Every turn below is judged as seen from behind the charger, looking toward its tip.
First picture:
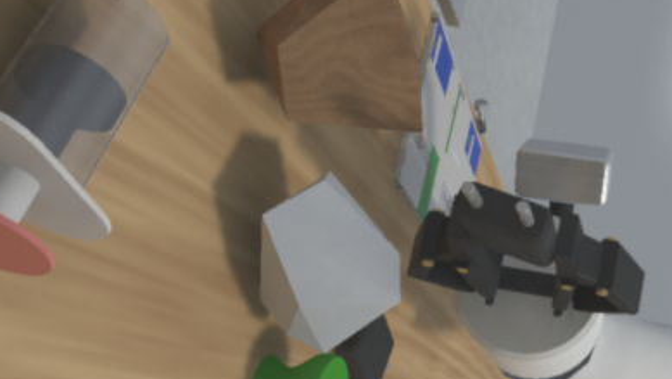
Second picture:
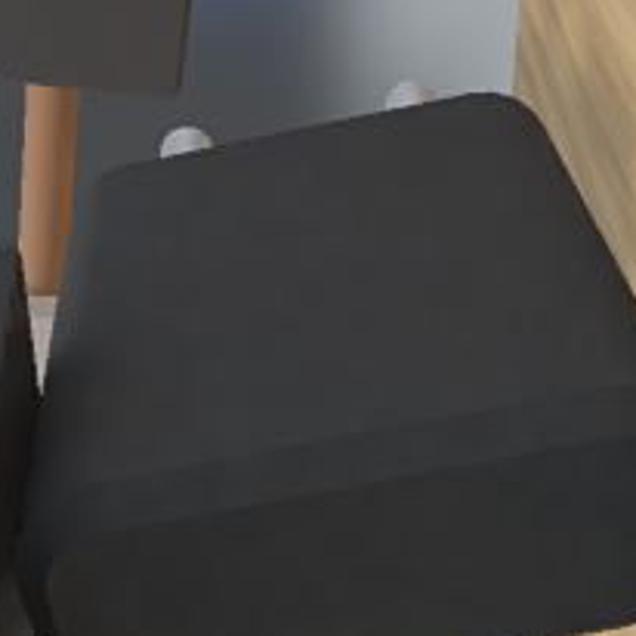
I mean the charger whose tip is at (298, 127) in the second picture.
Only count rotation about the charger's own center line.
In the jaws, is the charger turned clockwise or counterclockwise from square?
Counterclockwise

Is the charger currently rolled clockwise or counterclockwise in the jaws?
Counterclockwise
